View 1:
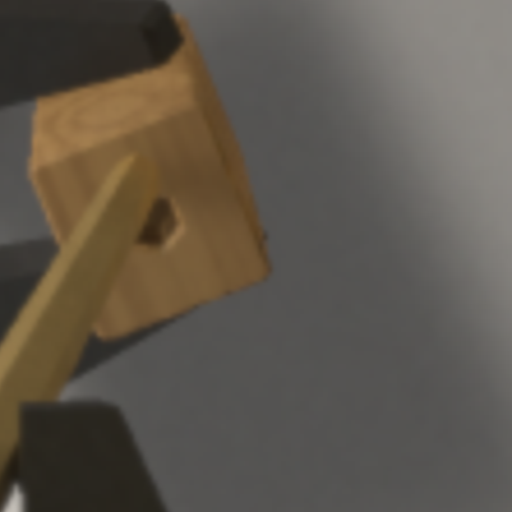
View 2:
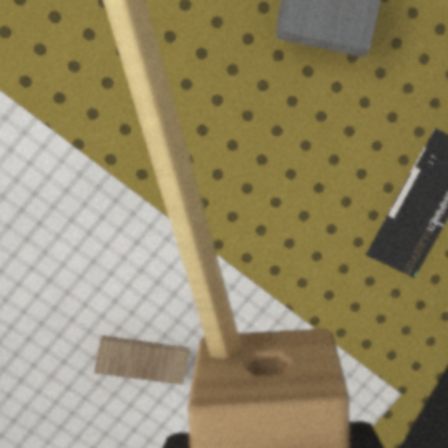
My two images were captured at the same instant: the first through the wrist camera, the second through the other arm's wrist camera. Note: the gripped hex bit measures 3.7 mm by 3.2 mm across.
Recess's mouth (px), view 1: [150, 223]
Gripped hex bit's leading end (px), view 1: [138, 176]
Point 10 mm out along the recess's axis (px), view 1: [155, 281]
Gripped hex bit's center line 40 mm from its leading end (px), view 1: [34, 362]
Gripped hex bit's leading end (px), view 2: [226, 349]
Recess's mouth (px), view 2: [267, 363]
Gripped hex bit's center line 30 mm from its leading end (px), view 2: [140, 53]
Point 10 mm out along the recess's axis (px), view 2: [264, 270]
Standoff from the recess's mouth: 1 mm
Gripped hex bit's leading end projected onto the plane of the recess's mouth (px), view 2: [226, 361]
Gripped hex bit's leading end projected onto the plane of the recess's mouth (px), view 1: [137, 169]
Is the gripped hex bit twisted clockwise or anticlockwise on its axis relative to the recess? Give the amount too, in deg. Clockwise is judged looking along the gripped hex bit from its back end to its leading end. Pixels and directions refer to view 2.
Clockwise, 21.9°
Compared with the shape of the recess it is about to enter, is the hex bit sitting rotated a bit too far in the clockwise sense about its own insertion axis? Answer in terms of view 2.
Yes
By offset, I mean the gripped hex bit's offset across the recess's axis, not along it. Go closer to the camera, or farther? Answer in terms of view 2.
Closer.
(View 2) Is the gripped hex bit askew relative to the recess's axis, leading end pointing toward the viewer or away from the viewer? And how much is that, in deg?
Away, 4.9°
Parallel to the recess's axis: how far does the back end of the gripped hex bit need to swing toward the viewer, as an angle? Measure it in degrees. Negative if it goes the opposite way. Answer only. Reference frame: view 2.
-4.9
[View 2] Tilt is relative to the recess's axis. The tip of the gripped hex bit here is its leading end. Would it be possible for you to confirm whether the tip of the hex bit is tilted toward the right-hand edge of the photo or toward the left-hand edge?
It is tilted toward the right-hand edge.
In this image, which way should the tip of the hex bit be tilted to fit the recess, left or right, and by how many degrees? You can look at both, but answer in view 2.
Left, 10.8 degrees
